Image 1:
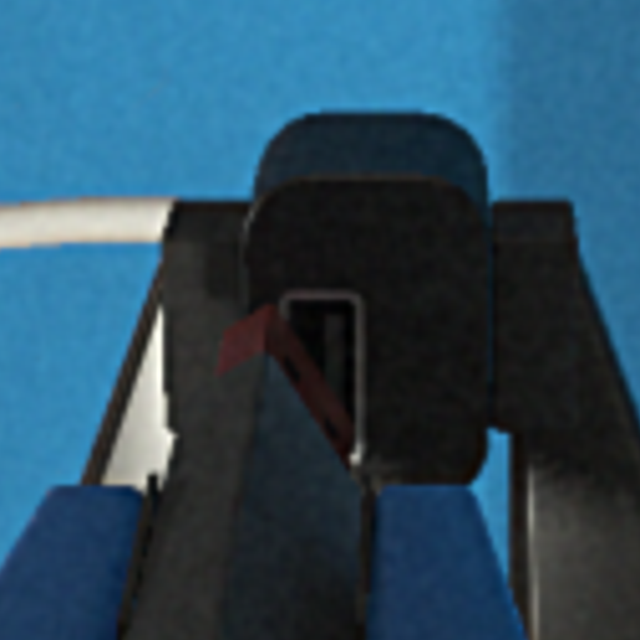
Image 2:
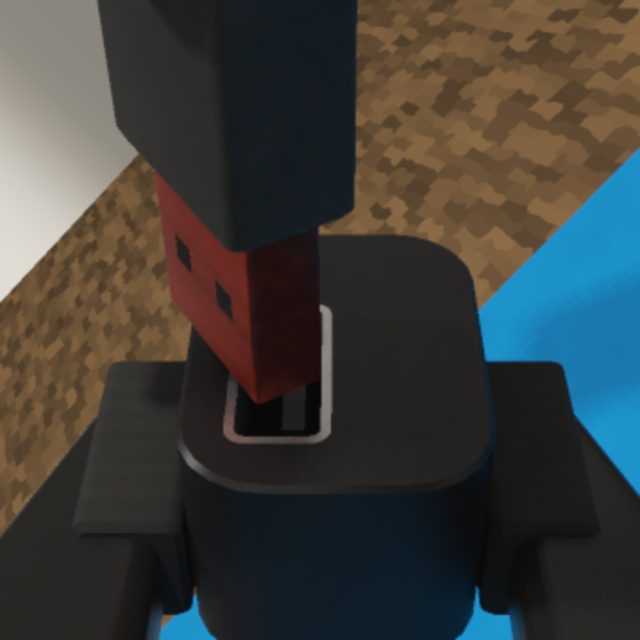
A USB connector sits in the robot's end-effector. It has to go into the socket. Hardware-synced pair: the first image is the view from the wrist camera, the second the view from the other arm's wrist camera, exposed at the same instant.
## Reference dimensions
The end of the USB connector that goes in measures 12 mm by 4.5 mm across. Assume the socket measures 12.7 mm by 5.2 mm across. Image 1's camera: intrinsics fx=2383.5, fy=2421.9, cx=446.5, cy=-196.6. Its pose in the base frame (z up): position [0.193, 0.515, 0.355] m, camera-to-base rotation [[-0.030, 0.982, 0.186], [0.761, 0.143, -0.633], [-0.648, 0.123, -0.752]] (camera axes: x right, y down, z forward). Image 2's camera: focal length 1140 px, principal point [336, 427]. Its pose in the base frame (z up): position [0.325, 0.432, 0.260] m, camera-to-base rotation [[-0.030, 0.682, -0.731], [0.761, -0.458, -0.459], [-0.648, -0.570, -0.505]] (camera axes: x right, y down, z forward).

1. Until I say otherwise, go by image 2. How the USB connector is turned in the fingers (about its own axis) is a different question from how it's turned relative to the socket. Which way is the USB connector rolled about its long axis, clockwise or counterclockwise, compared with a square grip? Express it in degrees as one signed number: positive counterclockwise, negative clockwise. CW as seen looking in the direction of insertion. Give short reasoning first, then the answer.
Across its tip, its midline runs from [211, 350] to [274, 326]
Square in the fingers, that would run from [207, 338] to [279, 338]
So it's rolled about 31° counterclockwise
=> 31

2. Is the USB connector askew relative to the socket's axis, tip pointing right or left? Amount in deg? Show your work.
Tip at [243, 338]
10 mm back along its center line: [232, 202]
If it were straight, that would be at [233, 198]
The difference has a component of 1.0 px left
At about 17.78 px/mm, that's 1.0 / 17.78 = 0.1 mm
Its tail end leans asin(0.1 / 10) = 1° that way, so its tip points right
=> right, 1 degree

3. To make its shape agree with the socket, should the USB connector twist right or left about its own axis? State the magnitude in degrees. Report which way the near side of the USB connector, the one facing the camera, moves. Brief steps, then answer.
Across its tip, its midline runs from [211, 350] to [274, 326]
Matched to the socket, that would run from [207, 338] to [279, 338]
So it's rolled about 31° right
=> left, 31 degrees

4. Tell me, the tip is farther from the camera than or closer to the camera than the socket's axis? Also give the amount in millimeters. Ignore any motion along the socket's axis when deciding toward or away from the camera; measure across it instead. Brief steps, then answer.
Image 2: tip at [243, 338], socket at [280, 369]
Image 1: tip at [290, 378], socket at [321, 377]
Let g be the gap along the axis, d the offset away from image 2's camera, and s the offset to the right in image 2
s ≈ -2.2 mm
In image 2 it looks 2.0 mm out along the axis: 0.78 g + 0.63 d + 0.01 s = 2.0
In image 1 it looks 0.3 mm out along the axis: 0.4 g - 0.9 d - 0.19 s = 0.3
Solving: g = 1.8 mm, d = 0.9 mm
=> farther, 0.9 mm

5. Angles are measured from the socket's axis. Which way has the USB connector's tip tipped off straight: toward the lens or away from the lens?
Away from the lens, by 3°.

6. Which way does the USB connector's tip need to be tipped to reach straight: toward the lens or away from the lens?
Toward the lens, by 3°.

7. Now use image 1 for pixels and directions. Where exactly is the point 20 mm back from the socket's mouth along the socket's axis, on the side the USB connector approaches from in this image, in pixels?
[306, 497]

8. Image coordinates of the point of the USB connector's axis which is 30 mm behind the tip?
[259, 592]

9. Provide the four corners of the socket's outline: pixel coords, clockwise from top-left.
[286, 298], [354, 298], [355, 456], [288, 456]

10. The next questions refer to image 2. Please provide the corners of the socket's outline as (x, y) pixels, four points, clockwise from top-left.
[245, 309], [322, 309], [320, 436], [232, 436]

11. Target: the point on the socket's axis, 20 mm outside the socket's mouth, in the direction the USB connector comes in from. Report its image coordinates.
[267, 67]

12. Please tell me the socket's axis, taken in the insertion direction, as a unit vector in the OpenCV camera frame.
[0.00, 0.74, 0.67]

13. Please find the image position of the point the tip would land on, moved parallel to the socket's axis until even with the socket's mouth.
[244, 361]

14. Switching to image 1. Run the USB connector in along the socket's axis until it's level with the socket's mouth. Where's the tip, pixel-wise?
[291, 368]
